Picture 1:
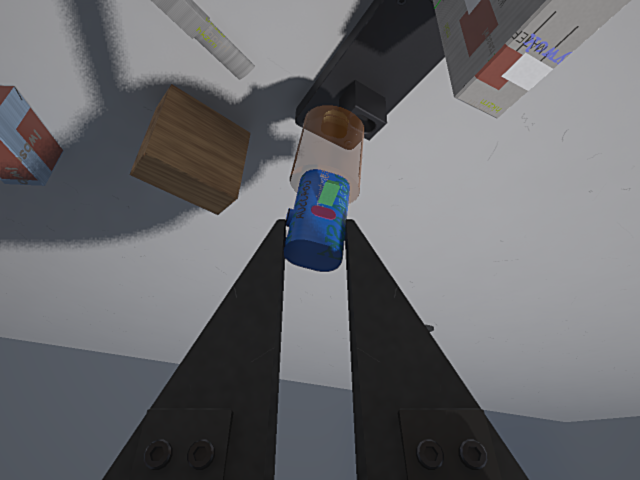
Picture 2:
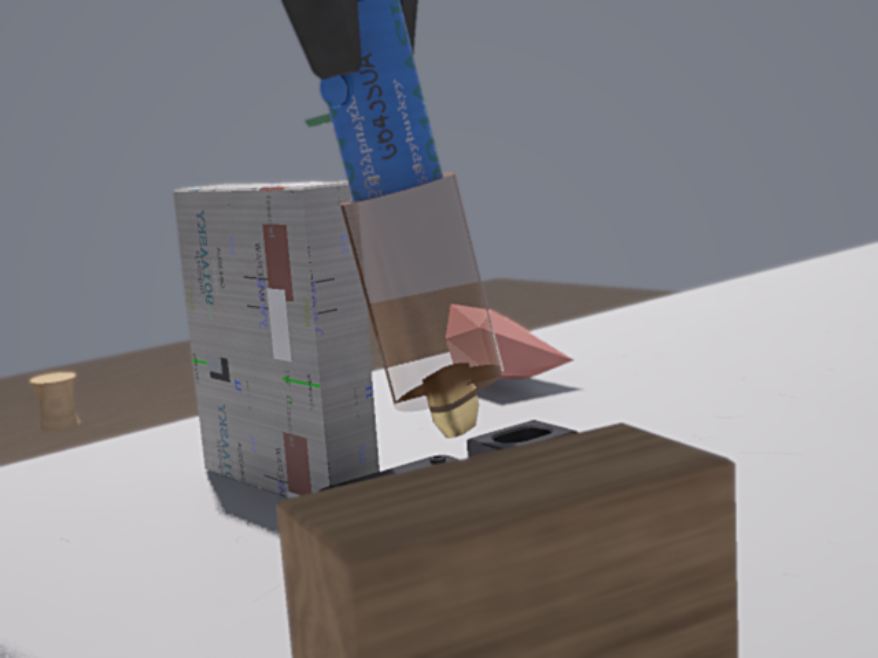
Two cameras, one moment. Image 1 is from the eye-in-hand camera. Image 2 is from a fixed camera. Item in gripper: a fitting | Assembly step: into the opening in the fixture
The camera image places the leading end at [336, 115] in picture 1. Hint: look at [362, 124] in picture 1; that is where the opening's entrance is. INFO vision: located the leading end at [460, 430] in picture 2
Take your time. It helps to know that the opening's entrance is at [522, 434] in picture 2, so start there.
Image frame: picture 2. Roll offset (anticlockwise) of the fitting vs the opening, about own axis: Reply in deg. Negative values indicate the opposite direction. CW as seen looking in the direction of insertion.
+18
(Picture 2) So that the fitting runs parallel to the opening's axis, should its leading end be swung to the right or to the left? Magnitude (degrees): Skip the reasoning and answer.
Left, 10 deg
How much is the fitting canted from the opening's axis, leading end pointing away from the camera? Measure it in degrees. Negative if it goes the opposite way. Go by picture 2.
+1
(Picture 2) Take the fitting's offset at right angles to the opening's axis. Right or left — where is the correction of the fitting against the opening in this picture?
Right
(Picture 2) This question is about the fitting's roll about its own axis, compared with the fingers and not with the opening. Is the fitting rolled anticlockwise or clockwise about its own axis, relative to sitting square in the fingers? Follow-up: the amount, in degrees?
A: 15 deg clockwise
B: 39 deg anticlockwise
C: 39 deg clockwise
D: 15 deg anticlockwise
A
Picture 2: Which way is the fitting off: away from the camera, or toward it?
toward
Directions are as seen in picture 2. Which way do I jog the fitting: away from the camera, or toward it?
away
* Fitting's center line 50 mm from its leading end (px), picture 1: [323, 192]
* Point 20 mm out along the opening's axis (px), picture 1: [363, 156]
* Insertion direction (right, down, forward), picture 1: [0.05, -0.85, 0.53]
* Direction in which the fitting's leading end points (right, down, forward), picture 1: [0.13, -0.75, 0.65]
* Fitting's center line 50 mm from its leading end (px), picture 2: [394, 171]
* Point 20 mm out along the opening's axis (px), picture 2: [516, 334]
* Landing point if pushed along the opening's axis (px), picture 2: [462, 451]
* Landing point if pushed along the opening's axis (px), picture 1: [336, 109]
